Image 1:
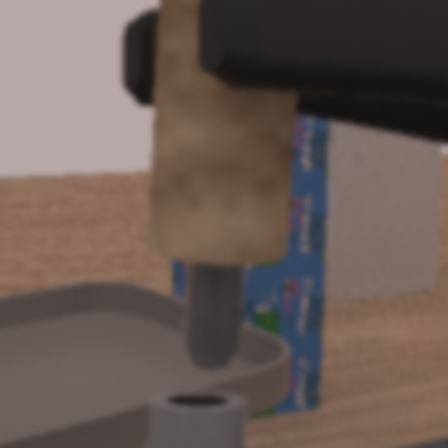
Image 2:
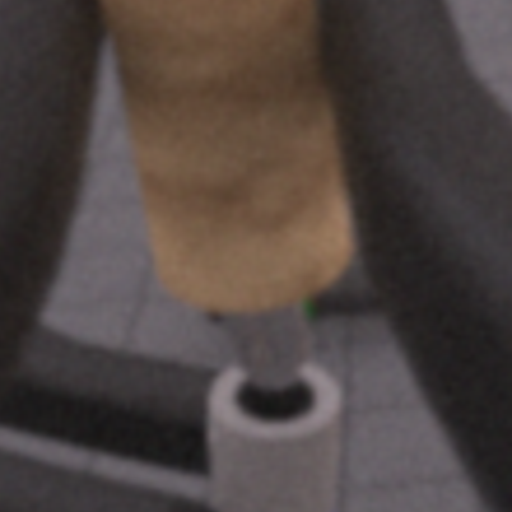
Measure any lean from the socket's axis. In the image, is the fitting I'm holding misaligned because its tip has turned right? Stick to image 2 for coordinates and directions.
Yes
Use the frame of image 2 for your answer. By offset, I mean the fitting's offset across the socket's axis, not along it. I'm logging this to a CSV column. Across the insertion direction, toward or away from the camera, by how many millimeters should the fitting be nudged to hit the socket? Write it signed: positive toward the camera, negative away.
-1.1
